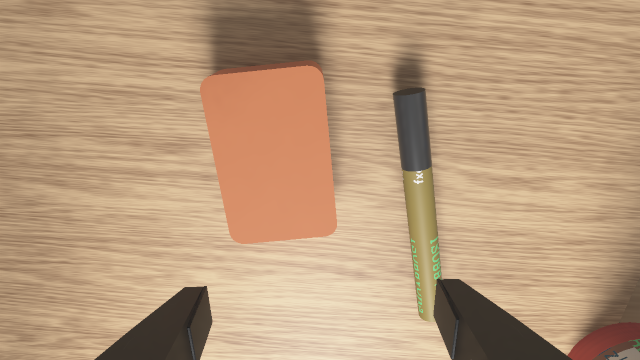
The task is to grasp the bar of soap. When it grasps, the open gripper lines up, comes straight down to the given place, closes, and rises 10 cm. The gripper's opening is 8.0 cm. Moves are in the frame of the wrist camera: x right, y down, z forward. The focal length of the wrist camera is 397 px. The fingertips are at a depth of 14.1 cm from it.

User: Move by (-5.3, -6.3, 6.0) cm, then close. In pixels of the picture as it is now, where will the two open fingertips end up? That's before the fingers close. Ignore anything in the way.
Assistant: (138, 143) and (296, 138)

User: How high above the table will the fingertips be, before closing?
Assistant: 1.3 cm

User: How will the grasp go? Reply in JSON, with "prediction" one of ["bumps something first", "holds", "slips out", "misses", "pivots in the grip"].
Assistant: {"prediction": "bumps something first"}
